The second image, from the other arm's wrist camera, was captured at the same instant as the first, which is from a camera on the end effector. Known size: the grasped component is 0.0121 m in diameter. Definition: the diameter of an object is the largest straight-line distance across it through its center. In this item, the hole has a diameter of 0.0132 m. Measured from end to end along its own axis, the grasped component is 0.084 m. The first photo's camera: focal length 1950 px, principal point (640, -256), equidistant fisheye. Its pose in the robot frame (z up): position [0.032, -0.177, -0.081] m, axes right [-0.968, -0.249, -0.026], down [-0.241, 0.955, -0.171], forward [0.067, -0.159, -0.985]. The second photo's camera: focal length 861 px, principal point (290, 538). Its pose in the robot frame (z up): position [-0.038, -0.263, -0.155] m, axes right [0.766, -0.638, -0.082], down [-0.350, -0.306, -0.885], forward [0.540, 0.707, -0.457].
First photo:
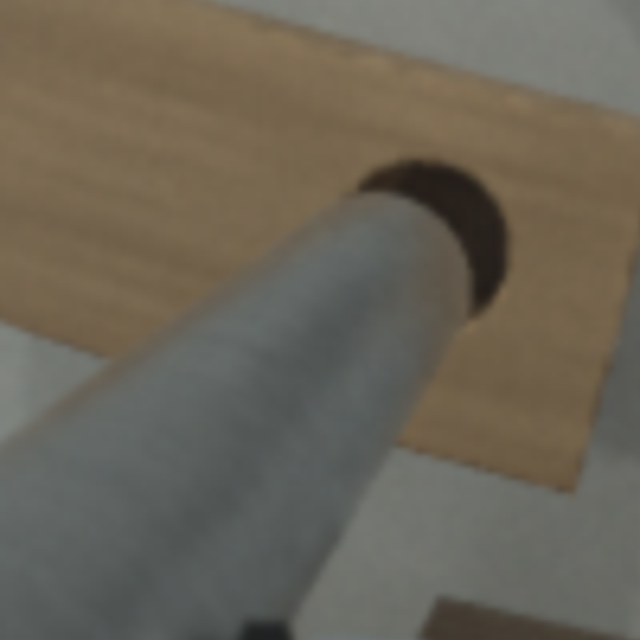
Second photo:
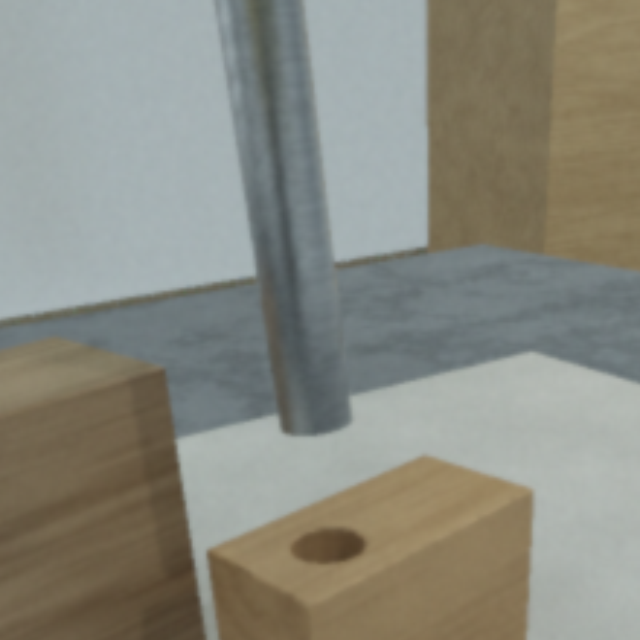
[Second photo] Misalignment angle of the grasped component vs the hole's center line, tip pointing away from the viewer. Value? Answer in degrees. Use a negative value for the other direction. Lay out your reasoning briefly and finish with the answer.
If it were straight, the grasped component would be seen about 70° from end-on
It's seen about 72° from end-on
Its back end leans 72 - 70 = 2° away from the viewer, so its tip points toward the viewer
=> -2
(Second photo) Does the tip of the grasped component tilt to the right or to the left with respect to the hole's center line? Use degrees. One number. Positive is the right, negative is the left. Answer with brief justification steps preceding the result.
Tip at (316, 423)
50 mm back along its center line: (270, 83)
If it were straight, that would be at (291, 80)
The difference has a component of 21.7 px to the left
At about 7.21 px/mm, that's 21.7 / 7.21 = 3.0 mm
Its back end leans asin(3.0 / 50) = 3° that way, so its tip points to the right
=> 3
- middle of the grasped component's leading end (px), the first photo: (376, 286)
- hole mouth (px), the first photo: (421, 249)
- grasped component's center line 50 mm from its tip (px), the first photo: (178, 506)
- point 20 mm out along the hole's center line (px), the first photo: (379, 275)
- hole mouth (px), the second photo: (327, 544)
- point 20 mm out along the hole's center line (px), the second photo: (320, 437)
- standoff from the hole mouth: 22.4 mm
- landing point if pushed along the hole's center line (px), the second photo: (325, 544)
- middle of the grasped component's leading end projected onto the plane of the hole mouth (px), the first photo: (424, 255)
